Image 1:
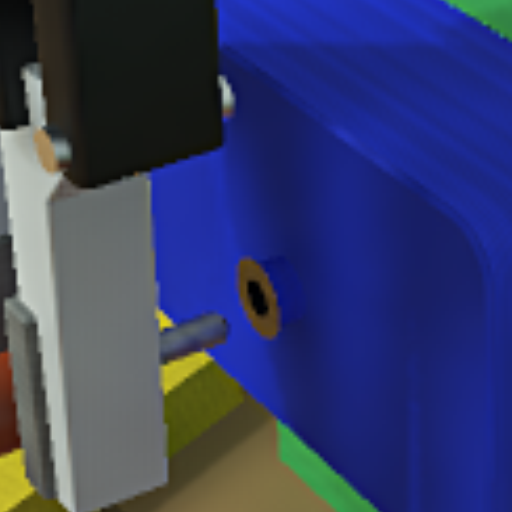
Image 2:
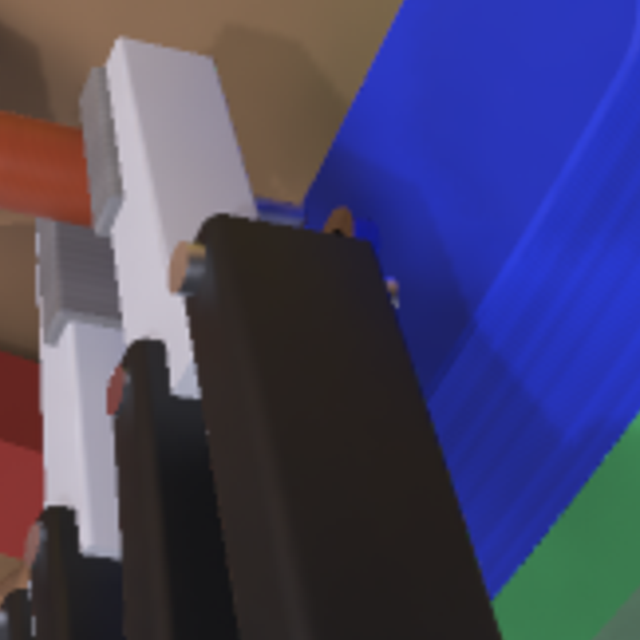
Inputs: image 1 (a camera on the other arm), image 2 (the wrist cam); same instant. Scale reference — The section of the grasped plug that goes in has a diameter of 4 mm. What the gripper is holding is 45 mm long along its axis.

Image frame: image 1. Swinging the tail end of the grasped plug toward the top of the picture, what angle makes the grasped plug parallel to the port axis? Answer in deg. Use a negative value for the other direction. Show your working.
Tip at (223, 325)
20 mm back along its center line: (68, 380)
If it were straight, that would be at (68, 380)
The difference has a component of 0.4 px toward the bottom of the picture
At about 8.92 px/mm, that's 0.4 / 8.92 = 0.0 mm
Its tail end leans asin(0.0 / 20) = 0° that way
Answer: 0
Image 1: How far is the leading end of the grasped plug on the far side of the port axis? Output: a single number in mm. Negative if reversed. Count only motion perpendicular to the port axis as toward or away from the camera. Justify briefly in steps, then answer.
Image 1: tip at (223, 325), port at (258, 298)
Image 2: tip at (301, 221), port at (335, 247)
Let g be the gap along the axis, d the offset away from image 1's camera, and s the offset downward in image 1
s ≈ 1.6 mm
In image 1 it looks 4.8 mm out along the axis: 0.91 g + 0.41 d = 4.8
In image 2 it looks -2.4 mm across the axis (down is positive): -1.0 d - 0.04 s = -2.4
Solving: g = 4.2 mm, d = 2.3 mm
Answer: +2.3
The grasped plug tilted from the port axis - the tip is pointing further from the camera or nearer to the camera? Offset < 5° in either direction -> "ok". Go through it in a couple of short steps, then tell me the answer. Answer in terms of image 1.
Tip at (223, 325)
20 mm back along its center line: (68, 380)
If it were straight, that would be at (68, 380)
The difference has a component of 0.1 px further from the camera
At about 2.93 px/mm, that's 0.1 / 2.93 = 0.0 mm
Its tail end leans asin(0.0 / 20) = 0° that way
Answer: ok
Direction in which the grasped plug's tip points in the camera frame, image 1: [0.86, -0.32, 0.39]
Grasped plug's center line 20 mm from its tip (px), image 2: (141, 189)
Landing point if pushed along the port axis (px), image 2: (334, 227)
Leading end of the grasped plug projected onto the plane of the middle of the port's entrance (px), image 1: (255, 314)
